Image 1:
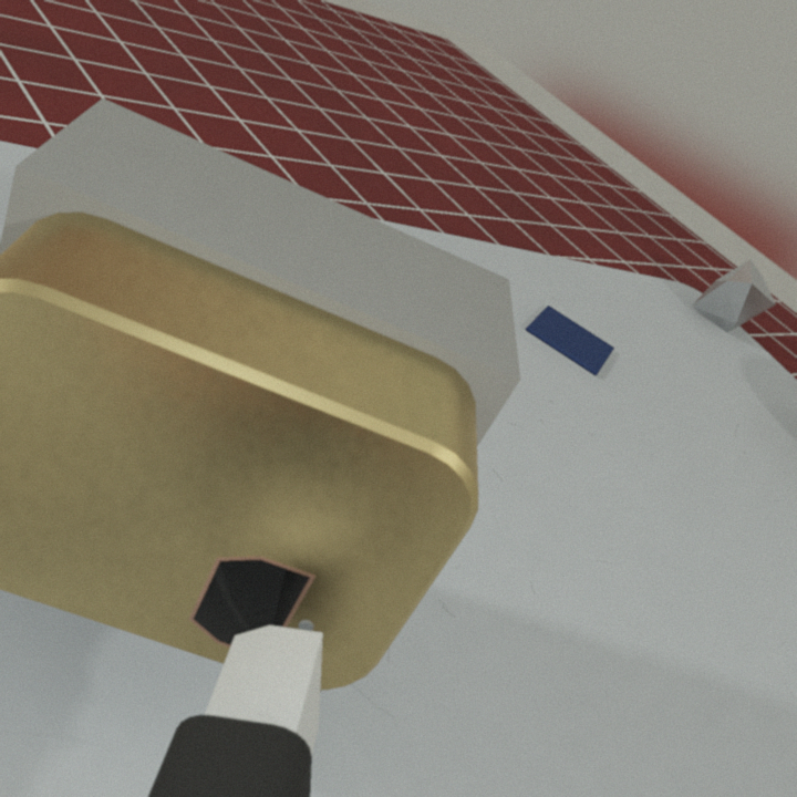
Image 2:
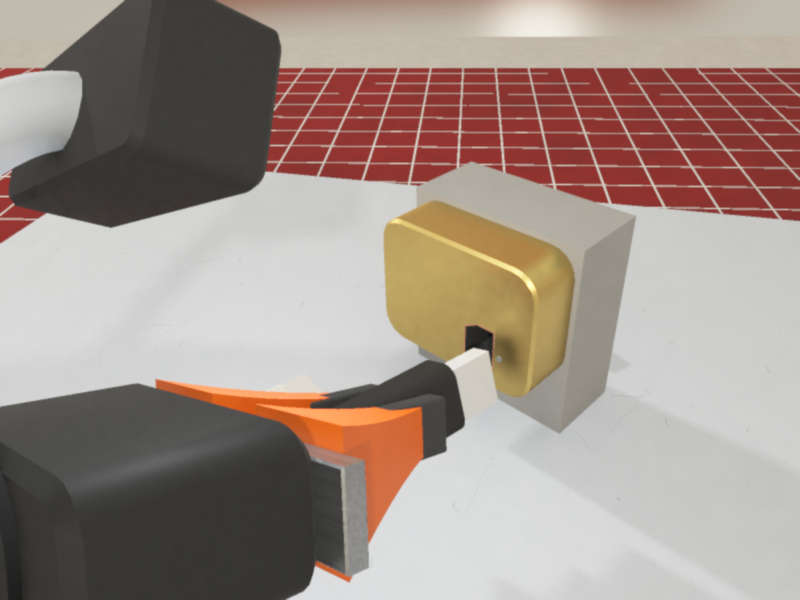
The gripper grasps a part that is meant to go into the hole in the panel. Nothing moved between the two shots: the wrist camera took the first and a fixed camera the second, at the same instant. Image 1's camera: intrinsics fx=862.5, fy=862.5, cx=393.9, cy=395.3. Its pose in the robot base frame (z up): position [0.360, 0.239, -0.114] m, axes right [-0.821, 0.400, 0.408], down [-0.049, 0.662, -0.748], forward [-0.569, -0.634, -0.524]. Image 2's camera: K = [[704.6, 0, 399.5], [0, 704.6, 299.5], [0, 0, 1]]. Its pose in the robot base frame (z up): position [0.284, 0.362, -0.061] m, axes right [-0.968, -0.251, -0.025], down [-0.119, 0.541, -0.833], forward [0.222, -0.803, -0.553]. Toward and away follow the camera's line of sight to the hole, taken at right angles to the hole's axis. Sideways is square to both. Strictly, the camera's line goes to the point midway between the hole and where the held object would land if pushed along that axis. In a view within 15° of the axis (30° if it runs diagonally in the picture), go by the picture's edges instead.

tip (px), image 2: [481, 373]
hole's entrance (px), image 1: [247, 604]

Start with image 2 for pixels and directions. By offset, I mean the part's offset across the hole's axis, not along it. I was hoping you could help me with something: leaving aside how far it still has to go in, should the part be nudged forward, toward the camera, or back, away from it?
back
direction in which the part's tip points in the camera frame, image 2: [0.76, -0.33, 0.56]
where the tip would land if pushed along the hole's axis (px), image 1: [287, 633]

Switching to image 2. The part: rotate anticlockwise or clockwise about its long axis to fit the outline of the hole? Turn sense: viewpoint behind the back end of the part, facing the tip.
clockwise

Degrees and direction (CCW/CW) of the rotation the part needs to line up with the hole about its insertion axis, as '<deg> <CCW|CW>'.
20 CW
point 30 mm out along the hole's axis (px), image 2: [417, 391]
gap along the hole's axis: 6.9 mm
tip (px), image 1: [278, 674]
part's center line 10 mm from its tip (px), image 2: [459, 385]
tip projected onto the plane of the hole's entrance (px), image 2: [494, 363]
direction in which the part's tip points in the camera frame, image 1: [0.12, -0.48, 0.87]

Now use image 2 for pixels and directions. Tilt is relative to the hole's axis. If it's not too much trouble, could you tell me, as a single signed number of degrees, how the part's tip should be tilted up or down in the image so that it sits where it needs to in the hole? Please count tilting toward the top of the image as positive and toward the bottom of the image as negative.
+6°
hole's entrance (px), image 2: [478, 348]
